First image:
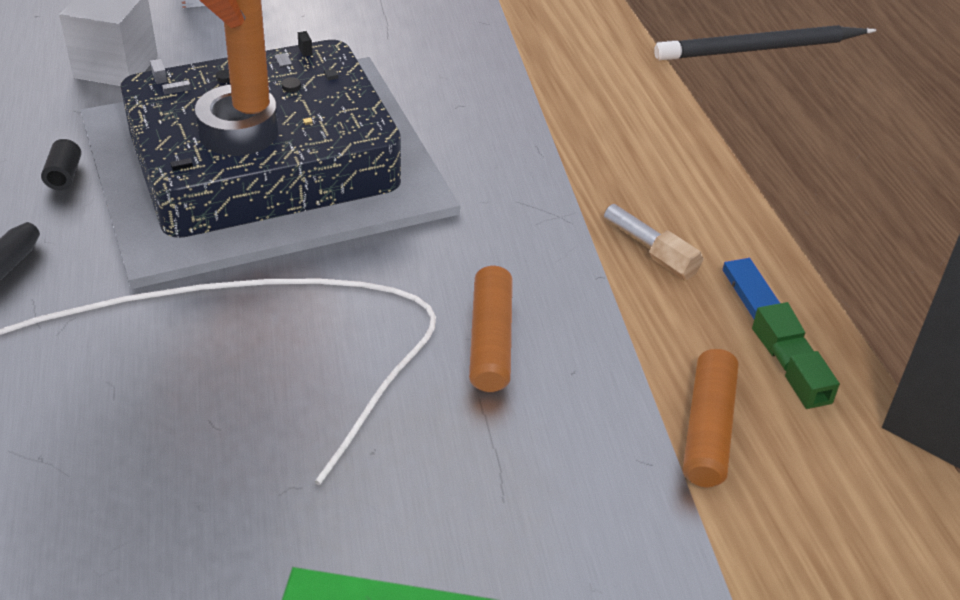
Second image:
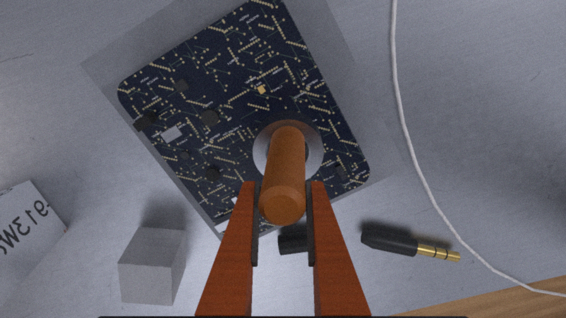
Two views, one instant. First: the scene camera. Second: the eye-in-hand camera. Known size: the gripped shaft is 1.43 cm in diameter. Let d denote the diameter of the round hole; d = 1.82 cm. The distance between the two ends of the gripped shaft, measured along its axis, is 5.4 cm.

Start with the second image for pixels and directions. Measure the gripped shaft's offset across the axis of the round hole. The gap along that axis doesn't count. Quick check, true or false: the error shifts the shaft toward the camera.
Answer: True
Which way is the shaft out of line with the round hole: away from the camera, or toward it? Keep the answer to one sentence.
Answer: It is out of line toward the camera.
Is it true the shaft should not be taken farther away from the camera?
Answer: No
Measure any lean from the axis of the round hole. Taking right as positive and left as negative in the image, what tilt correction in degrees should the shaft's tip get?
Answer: -3°
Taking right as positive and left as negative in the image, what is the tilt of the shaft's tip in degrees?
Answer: 3°
